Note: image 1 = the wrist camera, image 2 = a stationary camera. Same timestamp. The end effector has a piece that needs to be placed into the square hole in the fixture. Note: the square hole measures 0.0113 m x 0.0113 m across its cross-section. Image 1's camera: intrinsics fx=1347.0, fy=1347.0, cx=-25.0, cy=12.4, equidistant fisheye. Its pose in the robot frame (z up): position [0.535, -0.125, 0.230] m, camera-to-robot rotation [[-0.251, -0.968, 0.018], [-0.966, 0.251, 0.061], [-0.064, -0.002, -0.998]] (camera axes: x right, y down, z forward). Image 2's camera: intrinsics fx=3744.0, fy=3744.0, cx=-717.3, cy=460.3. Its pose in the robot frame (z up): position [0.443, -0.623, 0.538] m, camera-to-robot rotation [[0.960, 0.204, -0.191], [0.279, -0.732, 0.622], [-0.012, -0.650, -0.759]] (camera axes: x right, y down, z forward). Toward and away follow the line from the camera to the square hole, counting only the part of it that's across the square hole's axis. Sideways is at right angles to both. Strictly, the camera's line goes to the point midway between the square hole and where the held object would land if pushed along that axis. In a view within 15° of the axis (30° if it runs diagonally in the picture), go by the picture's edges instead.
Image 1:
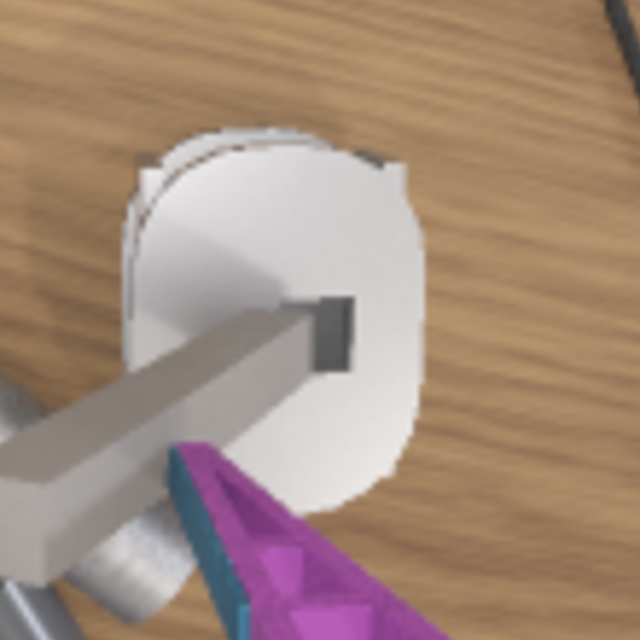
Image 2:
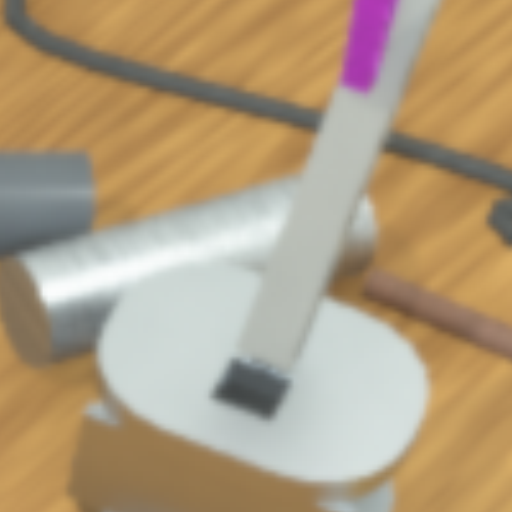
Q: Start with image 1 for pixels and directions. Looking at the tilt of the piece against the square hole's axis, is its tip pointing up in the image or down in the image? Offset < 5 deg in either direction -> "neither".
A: neither
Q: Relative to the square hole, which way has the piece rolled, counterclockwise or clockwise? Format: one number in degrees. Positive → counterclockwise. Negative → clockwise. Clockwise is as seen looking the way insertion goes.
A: -1
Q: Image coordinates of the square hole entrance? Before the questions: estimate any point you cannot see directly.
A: (315, 336)
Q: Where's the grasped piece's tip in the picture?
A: (278, 343)
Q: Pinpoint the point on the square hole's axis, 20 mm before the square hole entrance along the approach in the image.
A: (342, 370)
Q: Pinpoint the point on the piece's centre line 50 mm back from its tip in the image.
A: (144, 433)
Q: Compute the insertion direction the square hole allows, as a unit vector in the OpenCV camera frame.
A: [0.06, 0.00, 1.00]
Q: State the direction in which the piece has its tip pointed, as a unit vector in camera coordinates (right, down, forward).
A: [0.50, 0.02, 0.86]
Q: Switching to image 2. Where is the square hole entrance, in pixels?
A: (251, 388)
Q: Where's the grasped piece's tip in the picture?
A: (267, 352)
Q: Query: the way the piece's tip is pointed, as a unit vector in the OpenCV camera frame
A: [-0.23, 0.87, 0.44]
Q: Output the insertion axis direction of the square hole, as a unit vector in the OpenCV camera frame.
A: [0.01, 0.65, 0.76]
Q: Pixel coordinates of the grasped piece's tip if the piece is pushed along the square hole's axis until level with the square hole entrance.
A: (263, 366)
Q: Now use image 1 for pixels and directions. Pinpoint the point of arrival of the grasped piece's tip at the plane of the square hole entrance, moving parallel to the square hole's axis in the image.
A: (274, 338)
